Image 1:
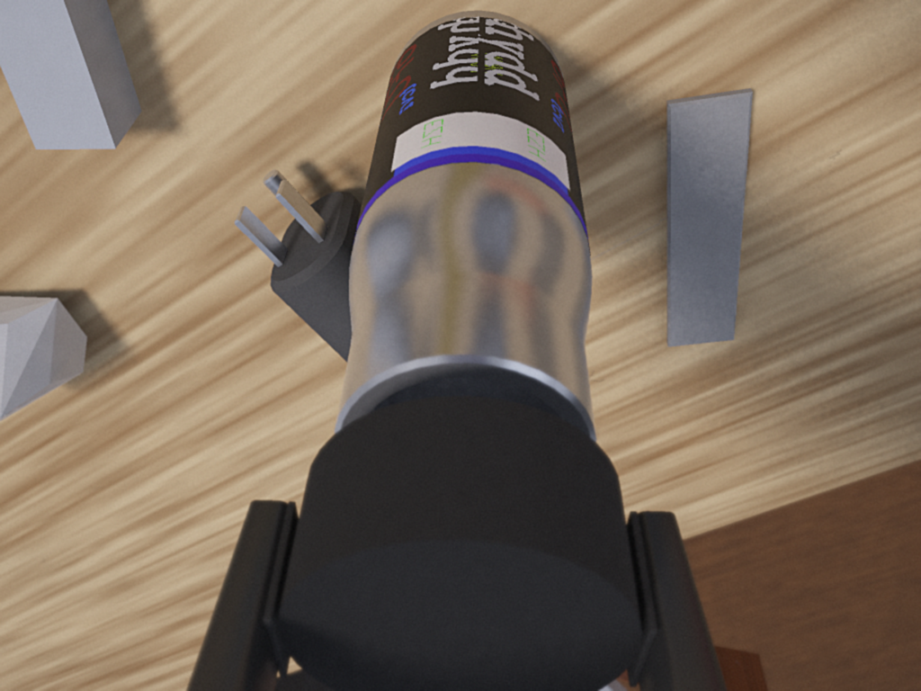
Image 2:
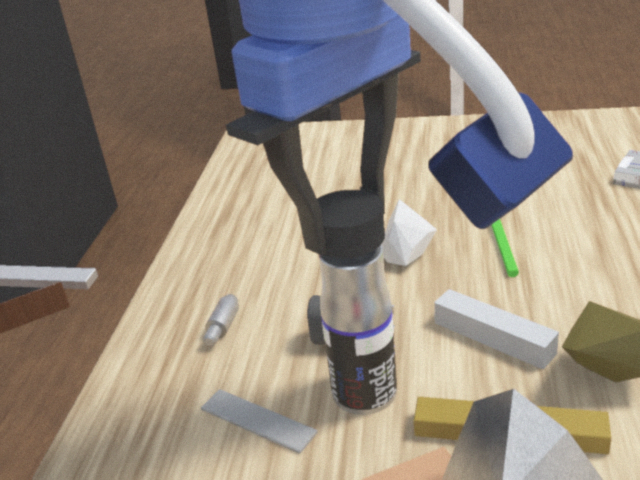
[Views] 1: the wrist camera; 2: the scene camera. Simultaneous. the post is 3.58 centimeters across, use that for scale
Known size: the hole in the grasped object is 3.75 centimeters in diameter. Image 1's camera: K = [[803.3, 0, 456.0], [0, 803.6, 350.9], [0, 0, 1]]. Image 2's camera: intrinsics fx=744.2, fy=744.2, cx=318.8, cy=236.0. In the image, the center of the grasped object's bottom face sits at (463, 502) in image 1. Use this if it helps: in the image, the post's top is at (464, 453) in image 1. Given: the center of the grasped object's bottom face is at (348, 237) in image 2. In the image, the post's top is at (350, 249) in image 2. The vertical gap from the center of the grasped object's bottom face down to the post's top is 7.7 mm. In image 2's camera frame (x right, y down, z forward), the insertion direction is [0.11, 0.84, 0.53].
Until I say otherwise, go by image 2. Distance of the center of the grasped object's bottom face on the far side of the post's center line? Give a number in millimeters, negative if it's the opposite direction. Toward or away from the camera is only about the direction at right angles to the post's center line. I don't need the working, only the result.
0.4
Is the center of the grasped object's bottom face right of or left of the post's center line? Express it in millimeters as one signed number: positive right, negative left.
-0.4
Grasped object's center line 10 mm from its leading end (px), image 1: (461, 570)
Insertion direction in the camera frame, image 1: [0.03, -0.68, 0.73]
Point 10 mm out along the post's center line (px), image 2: (348, 234)
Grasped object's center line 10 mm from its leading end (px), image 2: (346, 222)
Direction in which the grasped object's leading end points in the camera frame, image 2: [0.11, 0.84, 0.53]
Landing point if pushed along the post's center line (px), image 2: (349, 249)
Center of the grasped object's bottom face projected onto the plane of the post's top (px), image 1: (464, 456)
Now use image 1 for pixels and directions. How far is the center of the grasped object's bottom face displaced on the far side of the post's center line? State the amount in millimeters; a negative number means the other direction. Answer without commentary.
0.5
